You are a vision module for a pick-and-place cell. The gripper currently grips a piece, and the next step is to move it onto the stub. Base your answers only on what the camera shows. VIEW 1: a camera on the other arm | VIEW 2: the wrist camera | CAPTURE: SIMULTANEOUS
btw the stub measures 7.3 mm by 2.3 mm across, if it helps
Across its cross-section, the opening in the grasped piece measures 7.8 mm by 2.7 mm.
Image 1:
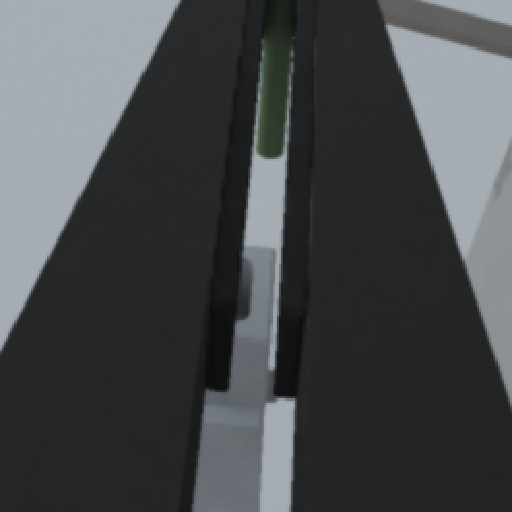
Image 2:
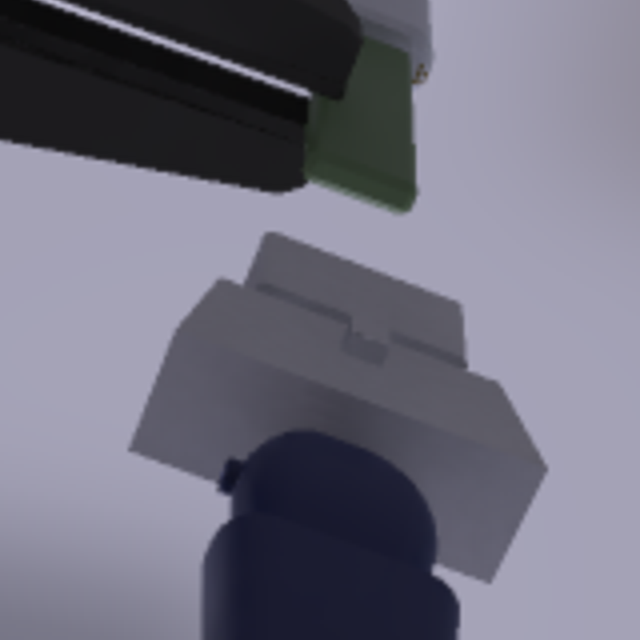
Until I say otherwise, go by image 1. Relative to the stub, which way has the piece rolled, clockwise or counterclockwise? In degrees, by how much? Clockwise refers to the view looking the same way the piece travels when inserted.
clockwise, 0.5°

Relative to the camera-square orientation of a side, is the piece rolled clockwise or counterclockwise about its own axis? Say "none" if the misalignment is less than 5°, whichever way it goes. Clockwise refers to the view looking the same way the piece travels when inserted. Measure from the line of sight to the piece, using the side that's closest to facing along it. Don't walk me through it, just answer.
none
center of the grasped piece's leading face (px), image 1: (236, 287)
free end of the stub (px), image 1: (271, 135)
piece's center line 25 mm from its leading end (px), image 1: (226, 475)
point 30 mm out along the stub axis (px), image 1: (251, 389)
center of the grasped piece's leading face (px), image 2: (343, 318)
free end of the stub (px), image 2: (360, 185)
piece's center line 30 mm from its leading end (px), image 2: (332, 569)
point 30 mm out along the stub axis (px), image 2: (355, 379)
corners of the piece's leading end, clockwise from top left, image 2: (266, 226), (465, 302), (417, 406), (223, 333)
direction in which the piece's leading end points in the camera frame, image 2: [0.07, -0.47, 0.88]
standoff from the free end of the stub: 17.3 mm
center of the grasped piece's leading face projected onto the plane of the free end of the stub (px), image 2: (347, 213)
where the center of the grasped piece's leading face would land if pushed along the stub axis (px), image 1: (247, 133)

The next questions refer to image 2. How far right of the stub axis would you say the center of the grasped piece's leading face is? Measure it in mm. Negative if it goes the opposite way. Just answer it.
-0.7

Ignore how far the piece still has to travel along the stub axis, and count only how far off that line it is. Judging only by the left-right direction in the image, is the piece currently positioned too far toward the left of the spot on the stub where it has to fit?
Yes
